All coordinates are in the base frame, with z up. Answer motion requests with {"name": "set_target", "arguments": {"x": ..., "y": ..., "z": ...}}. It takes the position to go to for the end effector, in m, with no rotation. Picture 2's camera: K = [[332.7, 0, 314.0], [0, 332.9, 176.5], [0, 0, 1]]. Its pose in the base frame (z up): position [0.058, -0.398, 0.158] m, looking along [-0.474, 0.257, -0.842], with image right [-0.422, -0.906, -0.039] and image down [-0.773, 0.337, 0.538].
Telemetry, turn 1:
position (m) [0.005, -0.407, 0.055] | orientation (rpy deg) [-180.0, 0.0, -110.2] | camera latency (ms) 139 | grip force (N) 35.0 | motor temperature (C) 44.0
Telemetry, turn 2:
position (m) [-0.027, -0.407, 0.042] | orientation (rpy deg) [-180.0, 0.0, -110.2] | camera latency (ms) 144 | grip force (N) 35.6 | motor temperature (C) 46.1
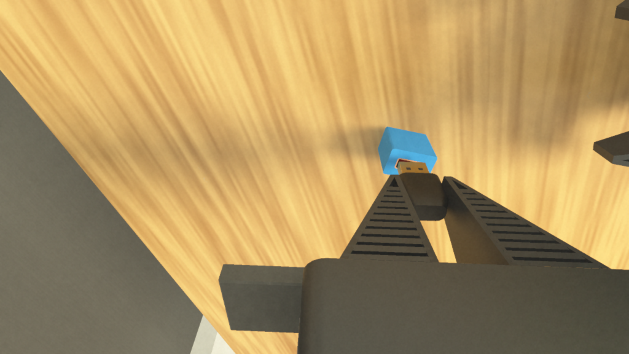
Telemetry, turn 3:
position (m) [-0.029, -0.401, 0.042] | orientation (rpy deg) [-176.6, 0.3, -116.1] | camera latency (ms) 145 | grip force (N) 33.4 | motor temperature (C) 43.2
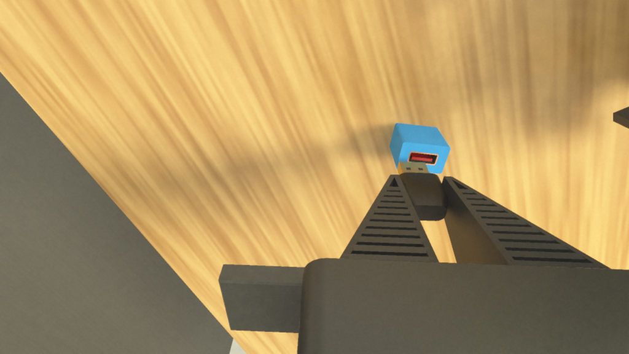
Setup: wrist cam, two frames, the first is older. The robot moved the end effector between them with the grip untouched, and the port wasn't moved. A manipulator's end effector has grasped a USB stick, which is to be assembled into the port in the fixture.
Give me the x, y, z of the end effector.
[-0.029, -0.401, 0.042]

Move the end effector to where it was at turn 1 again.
{"name": "set_target", "arguments": {"x": 0.005, "y": -0.407, "z": 0.055}}

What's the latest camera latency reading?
145 ms

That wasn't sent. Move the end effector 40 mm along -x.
{"name": "set_target", "arguments": {"x": -0.069, "y": -0.401, "z": 0.042}}
